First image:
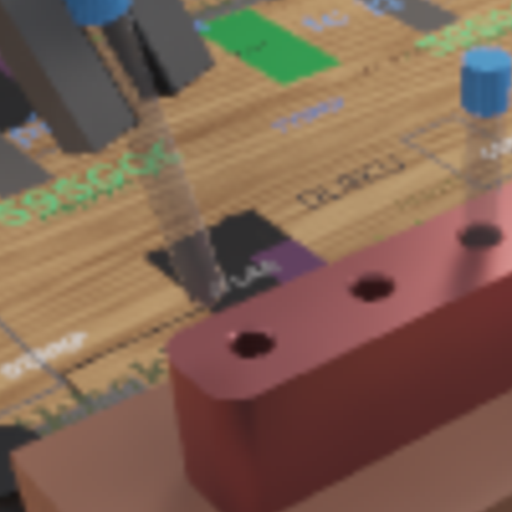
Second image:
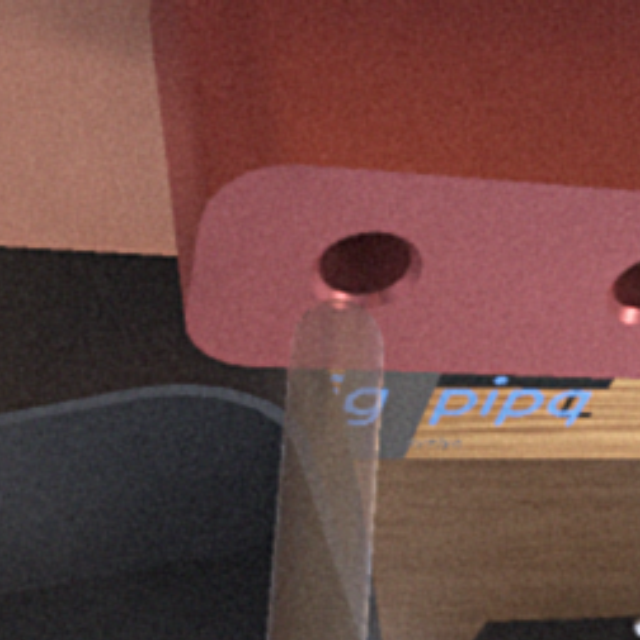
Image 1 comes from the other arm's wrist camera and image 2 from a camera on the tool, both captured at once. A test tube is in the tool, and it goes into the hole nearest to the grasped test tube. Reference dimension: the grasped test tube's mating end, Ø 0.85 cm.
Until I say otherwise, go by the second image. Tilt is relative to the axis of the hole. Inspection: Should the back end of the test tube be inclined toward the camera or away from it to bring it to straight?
The back end should be inclined 4° away from the camera.
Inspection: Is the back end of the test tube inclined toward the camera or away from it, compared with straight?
The back end is inclined 4° toward the camera.
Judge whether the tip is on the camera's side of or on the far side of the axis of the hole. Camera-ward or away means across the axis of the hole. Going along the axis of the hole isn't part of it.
Camera's side
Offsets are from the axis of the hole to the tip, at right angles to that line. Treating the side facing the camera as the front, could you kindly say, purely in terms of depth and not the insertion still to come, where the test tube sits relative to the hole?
In front of it
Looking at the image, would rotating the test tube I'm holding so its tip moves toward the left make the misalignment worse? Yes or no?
No
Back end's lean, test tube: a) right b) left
b
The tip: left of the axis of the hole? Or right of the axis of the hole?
Left
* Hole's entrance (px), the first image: (251, 341)
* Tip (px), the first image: (209, 301)
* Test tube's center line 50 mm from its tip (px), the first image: (133, 97)
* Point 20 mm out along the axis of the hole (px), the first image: (242, 262)
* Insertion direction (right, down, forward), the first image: [0.00, 0.69, 0.73]
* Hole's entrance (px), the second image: (366, 272)
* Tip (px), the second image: (339, 311)
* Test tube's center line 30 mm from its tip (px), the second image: (318, 607)
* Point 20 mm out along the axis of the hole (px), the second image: (393, 454)
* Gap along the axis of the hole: 9 mm
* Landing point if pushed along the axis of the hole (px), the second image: (327, 222)
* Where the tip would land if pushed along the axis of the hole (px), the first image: (214, 336)
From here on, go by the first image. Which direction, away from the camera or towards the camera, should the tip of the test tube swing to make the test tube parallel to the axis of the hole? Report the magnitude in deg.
Towards, 5 deg
